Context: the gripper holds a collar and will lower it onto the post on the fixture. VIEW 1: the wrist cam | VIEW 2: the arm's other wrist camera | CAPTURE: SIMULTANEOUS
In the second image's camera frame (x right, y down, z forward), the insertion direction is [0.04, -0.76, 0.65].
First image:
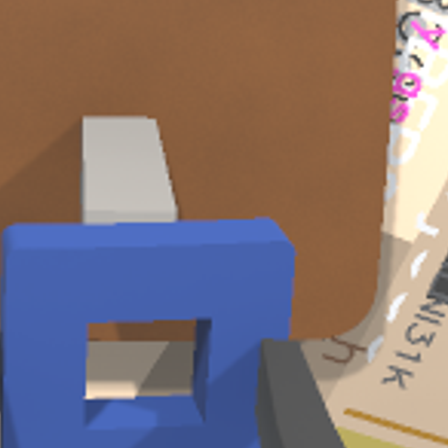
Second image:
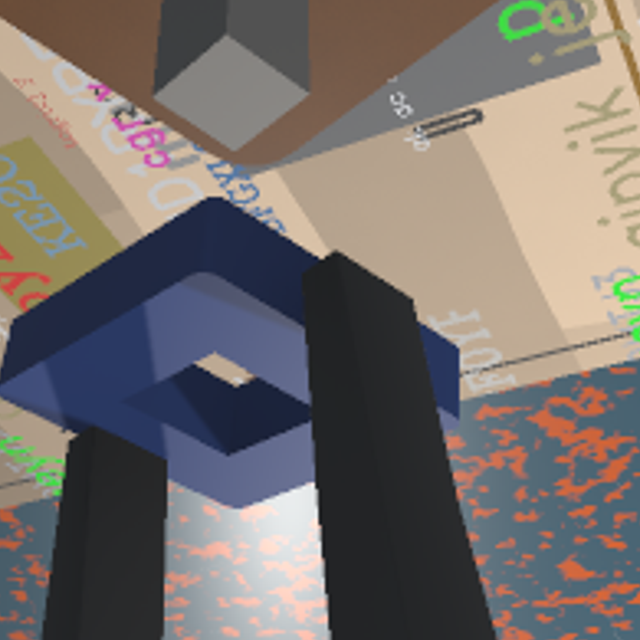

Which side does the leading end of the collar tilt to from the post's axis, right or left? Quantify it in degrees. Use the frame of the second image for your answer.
right, 4 deg
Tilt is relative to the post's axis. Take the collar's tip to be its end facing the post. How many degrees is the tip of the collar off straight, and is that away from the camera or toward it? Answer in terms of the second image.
5°, toward the camera
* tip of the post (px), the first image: (129, 253)
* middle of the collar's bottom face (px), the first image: (136, 346)
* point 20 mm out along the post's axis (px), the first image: (134, 296)
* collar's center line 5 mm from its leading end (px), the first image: (142, 360)
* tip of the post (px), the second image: (230, 95)
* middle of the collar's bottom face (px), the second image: (231, 335)
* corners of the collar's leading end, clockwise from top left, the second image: (5, 322), (215, 189), (467, 349), (242, 444)
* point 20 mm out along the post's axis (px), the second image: (226, 200)
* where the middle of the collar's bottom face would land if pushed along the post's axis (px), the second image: (239, 97)
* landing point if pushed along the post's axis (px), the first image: (125, 247)
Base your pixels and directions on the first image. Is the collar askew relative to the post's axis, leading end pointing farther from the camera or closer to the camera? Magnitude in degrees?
closer, 1 deg
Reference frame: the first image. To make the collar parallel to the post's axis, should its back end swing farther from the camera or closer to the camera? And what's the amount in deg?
closer, 1 deg
